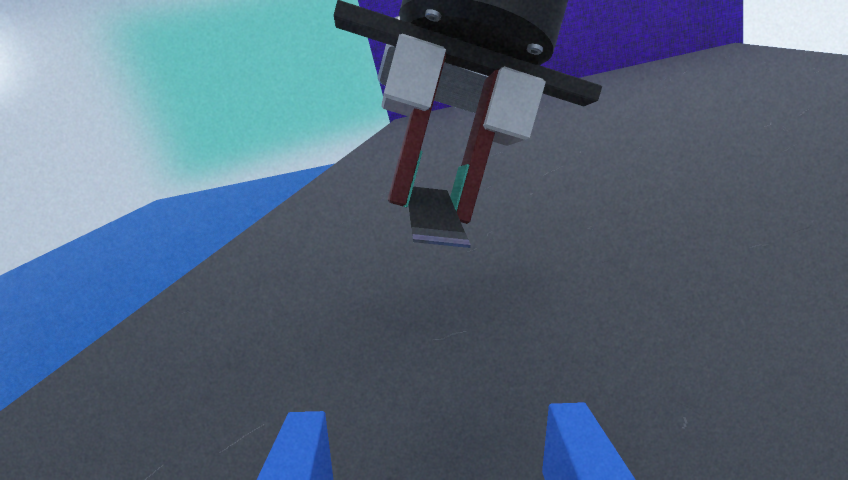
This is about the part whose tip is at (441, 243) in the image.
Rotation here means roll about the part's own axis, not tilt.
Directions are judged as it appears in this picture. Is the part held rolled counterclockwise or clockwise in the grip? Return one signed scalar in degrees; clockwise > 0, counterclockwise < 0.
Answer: -9.1

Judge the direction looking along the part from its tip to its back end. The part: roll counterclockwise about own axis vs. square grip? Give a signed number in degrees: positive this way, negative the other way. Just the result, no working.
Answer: 9.1
